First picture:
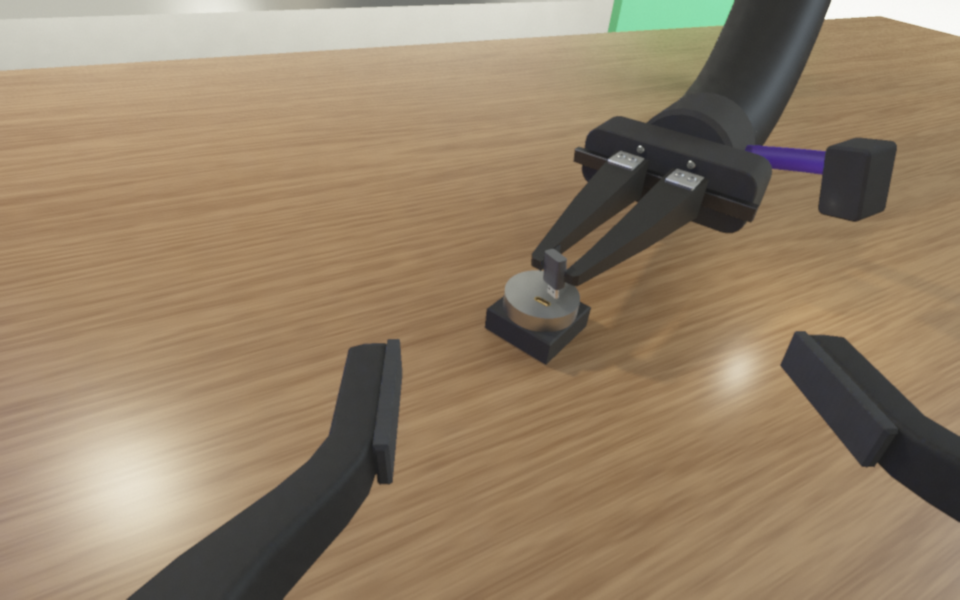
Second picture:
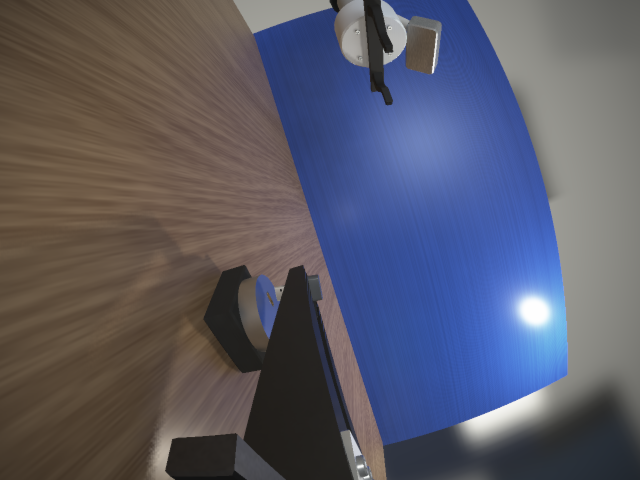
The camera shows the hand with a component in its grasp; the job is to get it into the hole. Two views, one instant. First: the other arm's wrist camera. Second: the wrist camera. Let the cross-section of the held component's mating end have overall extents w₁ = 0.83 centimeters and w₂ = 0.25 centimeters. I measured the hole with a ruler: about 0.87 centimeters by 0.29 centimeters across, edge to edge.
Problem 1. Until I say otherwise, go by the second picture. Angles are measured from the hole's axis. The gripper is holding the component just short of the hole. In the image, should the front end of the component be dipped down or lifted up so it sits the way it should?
down
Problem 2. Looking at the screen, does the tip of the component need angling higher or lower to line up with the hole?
Lower
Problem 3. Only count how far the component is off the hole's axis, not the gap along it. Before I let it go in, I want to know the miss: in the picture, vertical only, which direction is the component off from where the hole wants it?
Up
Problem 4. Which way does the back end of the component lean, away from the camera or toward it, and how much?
Away from the camera, 3 degrees.
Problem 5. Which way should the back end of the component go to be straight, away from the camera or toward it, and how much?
Toward the camera, 3 degrees.
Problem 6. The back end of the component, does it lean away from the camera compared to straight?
Yes
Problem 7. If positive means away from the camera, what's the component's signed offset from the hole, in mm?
-4 mm
